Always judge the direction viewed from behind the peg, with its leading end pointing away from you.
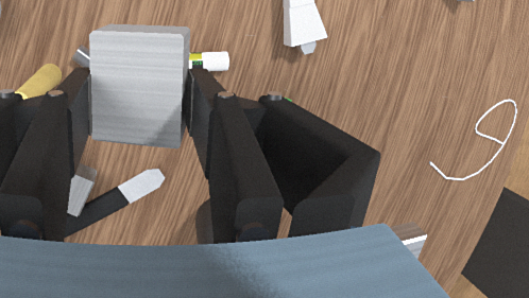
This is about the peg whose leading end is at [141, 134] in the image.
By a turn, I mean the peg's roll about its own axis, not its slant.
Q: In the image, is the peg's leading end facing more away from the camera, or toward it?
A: Away

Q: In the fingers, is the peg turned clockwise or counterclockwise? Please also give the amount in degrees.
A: Clockwise, 12°
